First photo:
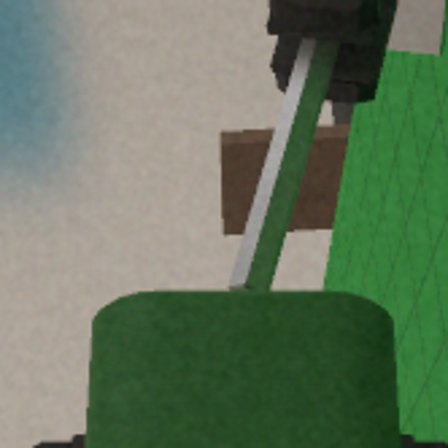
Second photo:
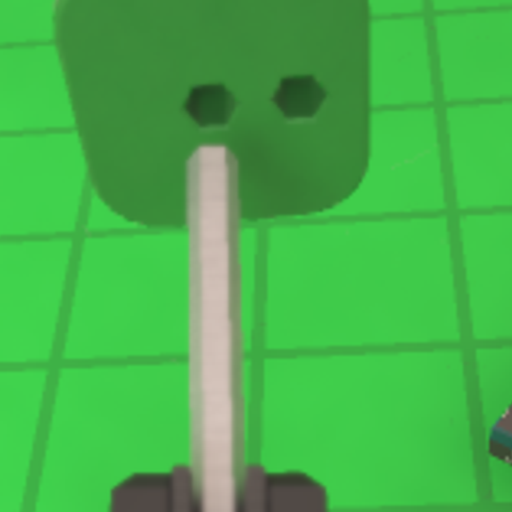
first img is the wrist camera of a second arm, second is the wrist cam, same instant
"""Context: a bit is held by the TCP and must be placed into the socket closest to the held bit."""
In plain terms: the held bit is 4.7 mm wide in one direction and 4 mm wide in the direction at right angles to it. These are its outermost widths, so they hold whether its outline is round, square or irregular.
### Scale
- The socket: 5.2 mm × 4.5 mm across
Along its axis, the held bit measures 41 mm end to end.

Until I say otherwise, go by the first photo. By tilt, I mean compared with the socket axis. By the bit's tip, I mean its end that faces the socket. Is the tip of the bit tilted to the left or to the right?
The tip is tilted to the left.
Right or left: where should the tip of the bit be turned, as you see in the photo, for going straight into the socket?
right
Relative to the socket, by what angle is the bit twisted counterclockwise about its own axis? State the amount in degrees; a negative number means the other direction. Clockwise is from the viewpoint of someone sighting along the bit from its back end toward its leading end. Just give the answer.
-6
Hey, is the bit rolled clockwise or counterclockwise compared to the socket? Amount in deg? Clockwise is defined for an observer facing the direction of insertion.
Clockwise, 6 degrees
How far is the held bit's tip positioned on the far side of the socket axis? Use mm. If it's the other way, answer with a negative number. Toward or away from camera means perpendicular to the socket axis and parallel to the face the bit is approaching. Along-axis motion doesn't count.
0.1
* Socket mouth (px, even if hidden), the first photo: (245, 356)
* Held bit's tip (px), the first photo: (246, 297)
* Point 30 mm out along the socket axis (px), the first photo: (245, 123)
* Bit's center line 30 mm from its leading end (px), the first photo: (310, 77)
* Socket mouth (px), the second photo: (210, 108)
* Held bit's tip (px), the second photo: (212, 157)
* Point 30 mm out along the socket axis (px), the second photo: (212, 339)
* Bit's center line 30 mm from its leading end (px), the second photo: (217, 456)
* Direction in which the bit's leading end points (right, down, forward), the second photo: [-0.02, -0.95, 0.30]
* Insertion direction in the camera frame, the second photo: [-0.02, -0.84, 0.53]
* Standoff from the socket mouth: 7.1 mm
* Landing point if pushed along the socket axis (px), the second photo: (212, 109)
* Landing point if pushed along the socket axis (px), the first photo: (246, 356)
